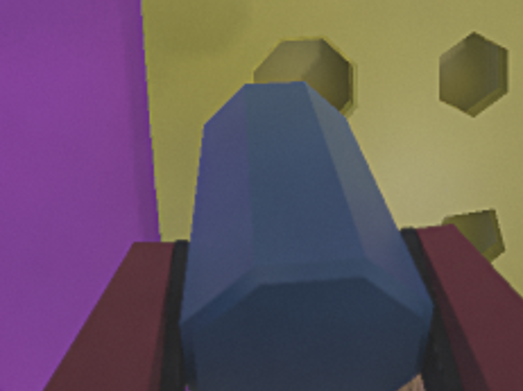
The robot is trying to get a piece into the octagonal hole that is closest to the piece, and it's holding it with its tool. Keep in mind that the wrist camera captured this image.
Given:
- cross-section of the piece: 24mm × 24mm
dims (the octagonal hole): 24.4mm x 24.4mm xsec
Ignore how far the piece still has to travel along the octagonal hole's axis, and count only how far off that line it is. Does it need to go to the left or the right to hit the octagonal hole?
right
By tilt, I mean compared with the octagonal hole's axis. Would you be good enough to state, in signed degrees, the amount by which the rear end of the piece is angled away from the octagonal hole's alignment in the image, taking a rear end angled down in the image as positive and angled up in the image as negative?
+7°
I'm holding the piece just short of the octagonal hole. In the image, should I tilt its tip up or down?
Down
